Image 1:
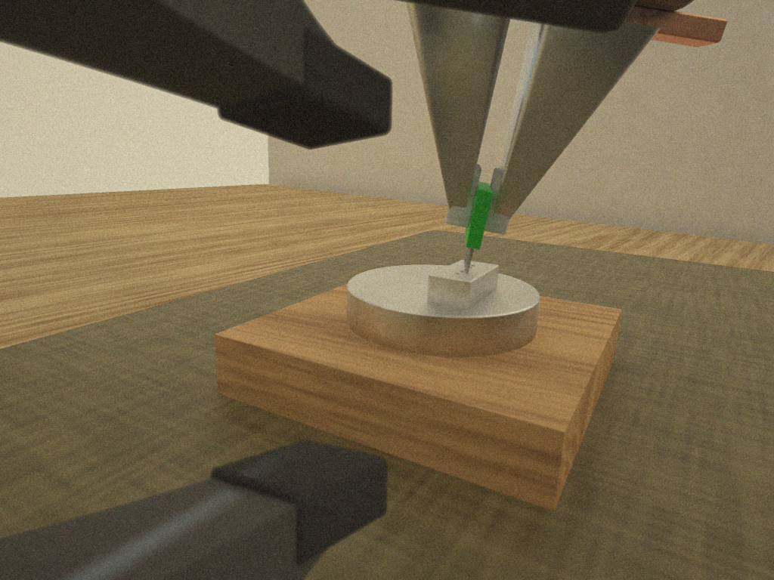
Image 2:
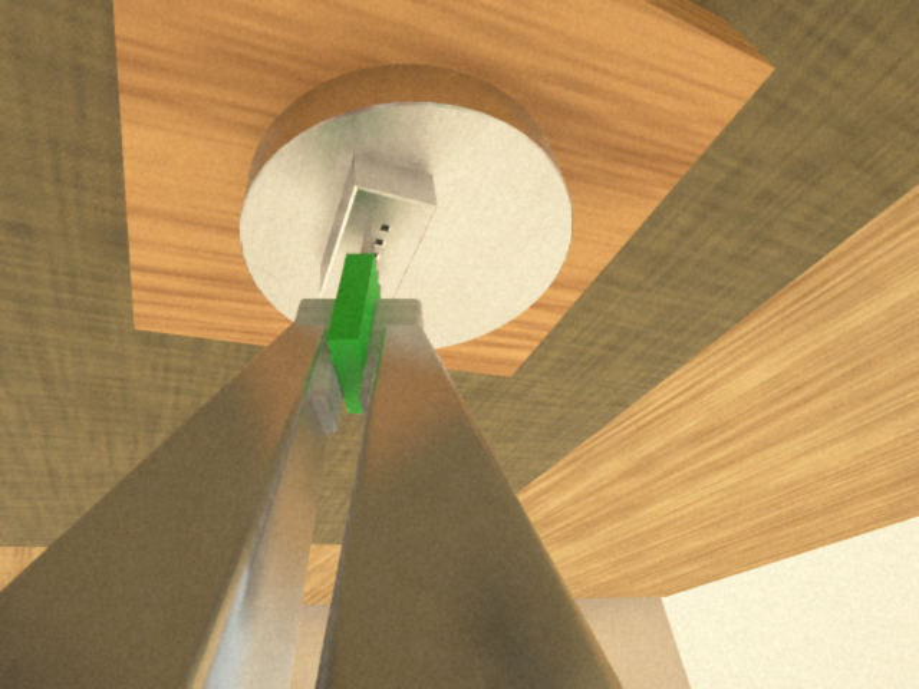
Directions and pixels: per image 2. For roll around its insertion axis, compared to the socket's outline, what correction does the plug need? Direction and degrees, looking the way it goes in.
Clockwise 23°

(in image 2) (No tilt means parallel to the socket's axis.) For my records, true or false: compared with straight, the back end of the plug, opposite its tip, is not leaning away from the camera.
True

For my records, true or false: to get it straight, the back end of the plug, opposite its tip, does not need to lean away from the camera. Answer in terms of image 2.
False

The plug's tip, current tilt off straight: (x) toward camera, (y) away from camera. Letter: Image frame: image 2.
y

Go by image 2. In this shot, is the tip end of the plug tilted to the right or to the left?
It's tilted to the right.

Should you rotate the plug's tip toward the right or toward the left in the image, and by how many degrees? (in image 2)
Toward the left, 8°

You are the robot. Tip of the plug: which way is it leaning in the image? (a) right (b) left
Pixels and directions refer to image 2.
a
